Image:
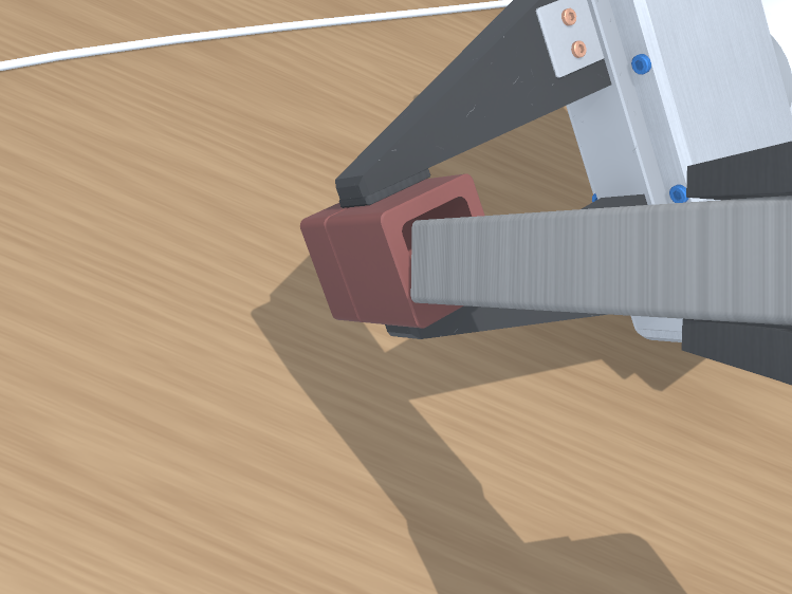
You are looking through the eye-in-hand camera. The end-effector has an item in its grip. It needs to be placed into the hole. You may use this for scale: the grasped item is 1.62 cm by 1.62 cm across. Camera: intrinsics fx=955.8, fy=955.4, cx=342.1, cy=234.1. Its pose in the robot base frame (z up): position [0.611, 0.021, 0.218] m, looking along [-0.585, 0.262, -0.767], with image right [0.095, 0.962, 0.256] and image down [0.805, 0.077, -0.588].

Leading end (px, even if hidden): (441, 262)
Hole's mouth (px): (446, 249)
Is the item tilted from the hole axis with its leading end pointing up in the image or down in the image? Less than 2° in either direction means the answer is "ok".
ok
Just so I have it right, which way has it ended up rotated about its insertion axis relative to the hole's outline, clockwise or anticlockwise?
Clockwise
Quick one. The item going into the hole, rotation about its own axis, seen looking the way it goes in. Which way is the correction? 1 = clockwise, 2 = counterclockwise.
2
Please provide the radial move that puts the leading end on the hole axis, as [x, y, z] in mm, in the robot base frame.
[-2.4, 1.2, 1.2]
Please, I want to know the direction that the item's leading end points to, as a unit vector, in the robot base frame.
[-0.53, -0.27, -0.80]
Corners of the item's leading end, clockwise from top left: (413, 226), (468, 229), (468, 297), (412, 296)
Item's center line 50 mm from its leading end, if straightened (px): (635, 261)
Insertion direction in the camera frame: [-0.52, 0.03, 0.85]
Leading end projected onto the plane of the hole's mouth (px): (440, 262)
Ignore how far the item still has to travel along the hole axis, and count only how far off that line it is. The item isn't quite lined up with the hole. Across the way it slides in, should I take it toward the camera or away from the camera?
away
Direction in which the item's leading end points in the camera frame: [-0.52, 0.03, 0.85]
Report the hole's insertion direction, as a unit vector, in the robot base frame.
[-0.53, -0.27, -0.80]
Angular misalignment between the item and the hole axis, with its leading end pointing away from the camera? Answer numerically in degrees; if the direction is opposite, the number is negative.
0
